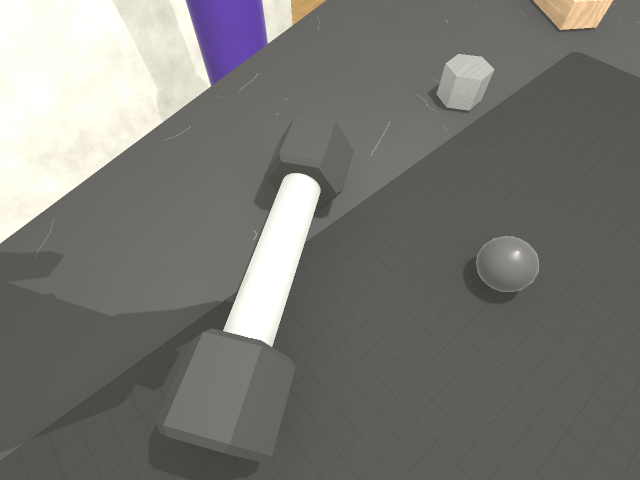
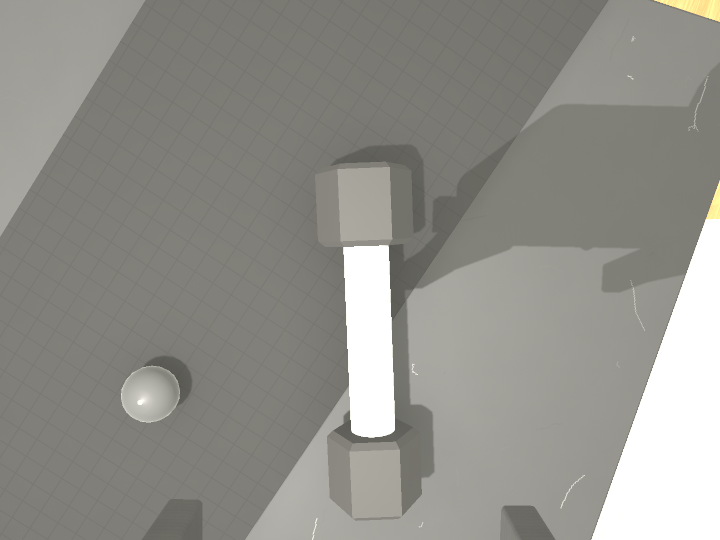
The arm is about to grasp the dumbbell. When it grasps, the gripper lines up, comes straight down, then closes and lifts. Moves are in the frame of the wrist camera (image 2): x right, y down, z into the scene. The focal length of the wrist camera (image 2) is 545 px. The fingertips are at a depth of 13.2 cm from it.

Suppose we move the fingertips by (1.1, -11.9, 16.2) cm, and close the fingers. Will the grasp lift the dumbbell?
No
